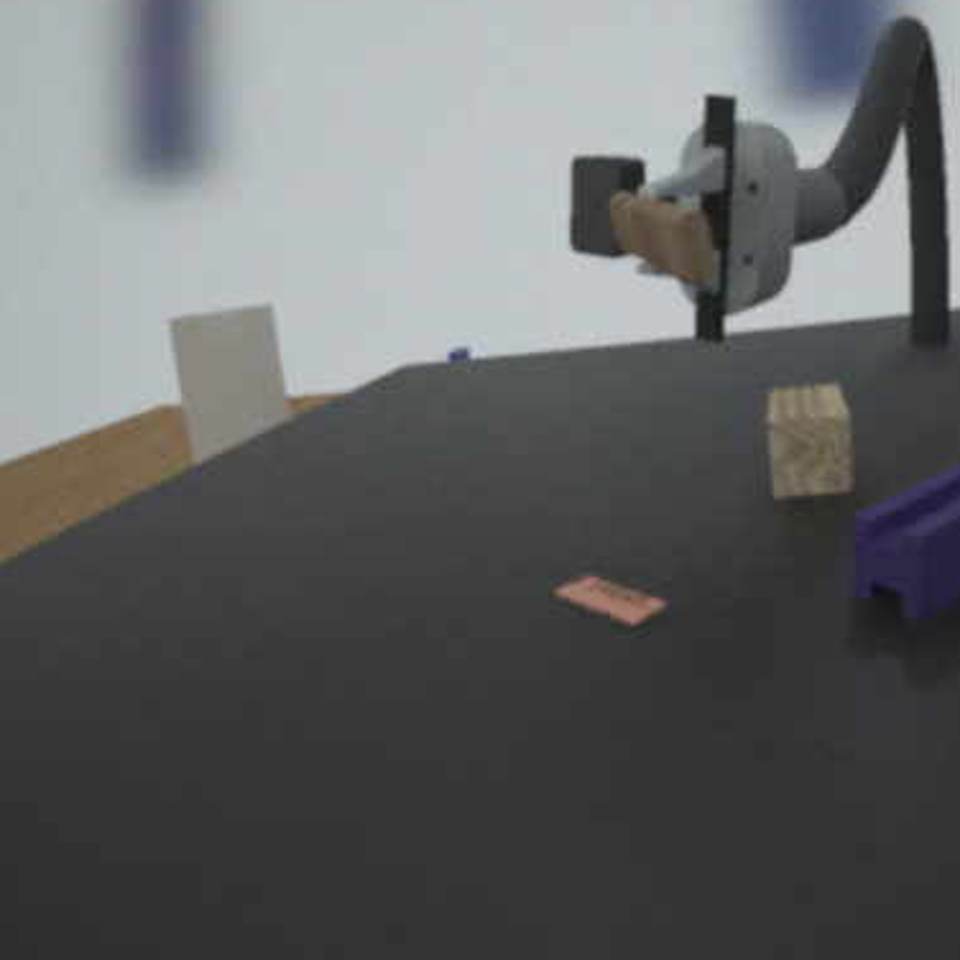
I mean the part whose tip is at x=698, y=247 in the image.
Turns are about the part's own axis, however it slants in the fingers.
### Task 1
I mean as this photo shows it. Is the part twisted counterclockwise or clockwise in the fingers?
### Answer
Counterclockwise

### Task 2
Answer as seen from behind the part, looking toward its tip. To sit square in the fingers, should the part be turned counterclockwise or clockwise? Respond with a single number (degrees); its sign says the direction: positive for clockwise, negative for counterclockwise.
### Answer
-17

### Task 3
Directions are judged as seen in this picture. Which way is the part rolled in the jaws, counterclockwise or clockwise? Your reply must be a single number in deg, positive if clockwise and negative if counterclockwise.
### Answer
-17

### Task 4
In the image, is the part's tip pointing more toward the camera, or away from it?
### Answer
Toward
